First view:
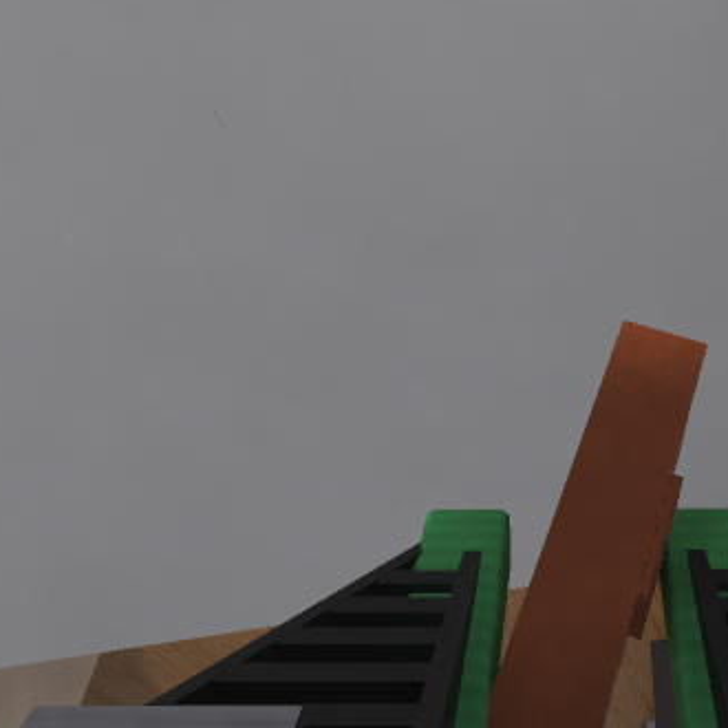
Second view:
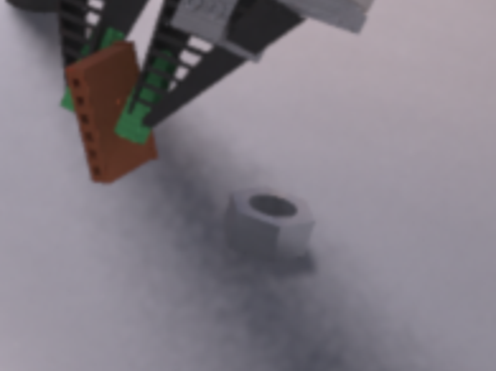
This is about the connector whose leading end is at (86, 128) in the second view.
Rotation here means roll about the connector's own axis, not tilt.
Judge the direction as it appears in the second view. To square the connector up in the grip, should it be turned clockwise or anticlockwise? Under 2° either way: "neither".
clockwise
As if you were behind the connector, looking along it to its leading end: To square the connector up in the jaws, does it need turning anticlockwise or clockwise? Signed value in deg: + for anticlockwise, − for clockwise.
19
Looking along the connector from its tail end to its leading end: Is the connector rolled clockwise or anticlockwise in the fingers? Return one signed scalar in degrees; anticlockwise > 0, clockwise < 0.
-19
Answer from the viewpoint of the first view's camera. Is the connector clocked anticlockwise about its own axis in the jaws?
no
